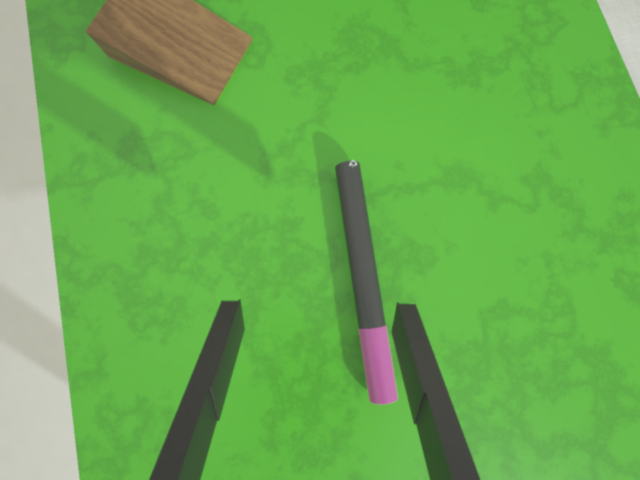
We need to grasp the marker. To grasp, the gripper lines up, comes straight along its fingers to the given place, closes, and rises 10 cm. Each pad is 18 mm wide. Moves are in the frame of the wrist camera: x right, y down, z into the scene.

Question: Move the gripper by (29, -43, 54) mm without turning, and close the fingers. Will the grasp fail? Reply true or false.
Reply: false

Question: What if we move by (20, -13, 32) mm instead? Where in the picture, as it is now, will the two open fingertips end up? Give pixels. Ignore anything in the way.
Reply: (294, 275) and (416, 277)

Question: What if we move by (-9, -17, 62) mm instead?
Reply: (253, 264) and (357, 266)

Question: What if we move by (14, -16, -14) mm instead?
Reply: (270, 281) and (438, 284)
